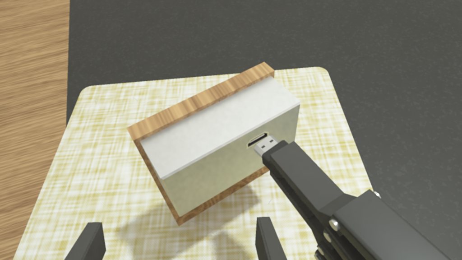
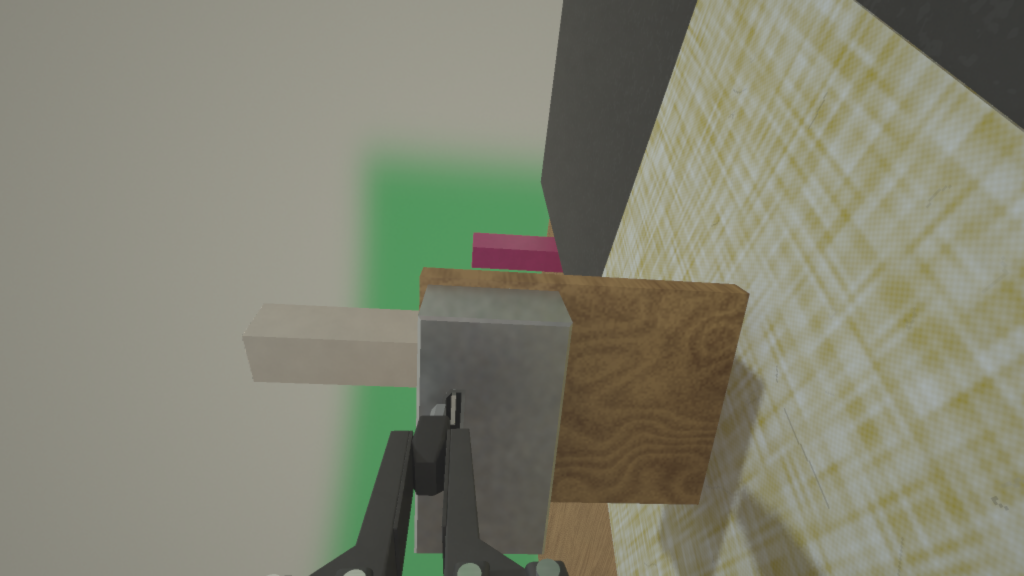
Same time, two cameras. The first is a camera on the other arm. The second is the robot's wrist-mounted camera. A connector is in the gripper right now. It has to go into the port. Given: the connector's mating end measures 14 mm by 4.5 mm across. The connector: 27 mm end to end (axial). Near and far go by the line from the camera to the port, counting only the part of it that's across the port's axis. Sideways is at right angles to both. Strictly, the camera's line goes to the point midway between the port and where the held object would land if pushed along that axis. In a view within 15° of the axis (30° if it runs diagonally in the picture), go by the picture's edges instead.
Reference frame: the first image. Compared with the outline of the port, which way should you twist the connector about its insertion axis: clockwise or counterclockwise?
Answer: Twist it clockwise.
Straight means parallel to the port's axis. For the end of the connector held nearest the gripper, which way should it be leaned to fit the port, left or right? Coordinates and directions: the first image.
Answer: left
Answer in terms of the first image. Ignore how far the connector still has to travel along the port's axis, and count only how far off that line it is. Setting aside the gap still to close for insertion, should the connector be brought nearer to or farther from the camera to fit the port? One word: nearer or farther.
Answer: farther
